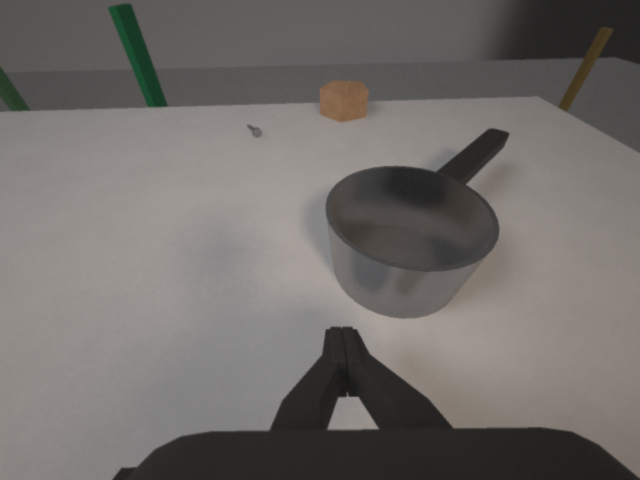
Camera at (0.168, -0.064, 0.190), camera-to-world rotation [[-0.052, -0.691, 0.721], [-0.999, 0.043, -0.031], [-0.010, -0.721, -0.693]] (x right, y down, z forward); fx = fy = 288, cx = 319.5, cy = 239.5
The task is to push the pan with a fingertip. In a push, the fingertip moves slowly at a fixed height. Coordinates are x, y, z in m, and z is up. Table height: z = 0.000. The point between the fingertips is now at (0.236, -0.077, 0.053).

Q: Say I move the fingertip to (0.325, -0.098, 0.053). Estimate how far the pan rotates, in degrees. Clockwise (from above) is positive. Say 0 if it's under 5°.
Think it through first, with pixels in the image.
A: The push goes from (341, 340) to (357, 223).
In the image, it goes mostly up.
The center of mass is at (405, 237). Projected to the push's height, it's at (412, 211).
The push's line passes left of the center of mass.
Pushing up, left of the center of mass, turns it clockwise.
Answer: 20

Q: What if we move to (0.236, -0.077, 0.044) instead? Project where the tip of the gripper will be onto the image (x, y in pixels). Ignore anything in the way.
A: (340, 349)
